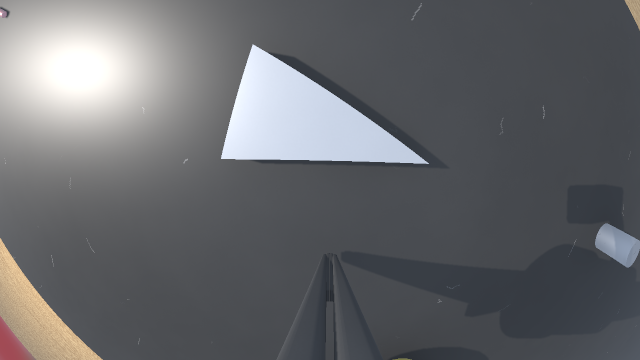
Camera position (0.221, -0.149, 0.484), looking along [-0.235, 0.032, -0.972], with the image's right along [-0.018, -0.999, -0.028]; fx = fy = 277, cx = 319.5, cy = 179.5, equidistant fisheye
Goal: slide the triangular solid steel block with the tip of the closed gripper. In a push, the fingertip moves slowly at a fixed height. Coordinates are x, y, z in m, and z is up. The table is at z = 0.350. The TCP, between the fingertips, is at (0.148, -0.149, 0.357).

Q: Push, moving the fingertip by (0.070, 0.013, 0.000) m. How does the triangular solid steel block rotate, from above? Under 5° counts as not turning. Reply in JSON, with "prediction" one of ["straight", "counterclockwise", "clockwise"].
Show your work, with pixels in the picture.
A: The push goes from (329, 258) to (300, 121).
In the picture, it goes mostly up.
The center of mass is at (301, 120).
The push's line passes through the center of mass.
Pushing up, through the center of mass, slides it with almost no turn.
Answer: {"prediction": "straight"}
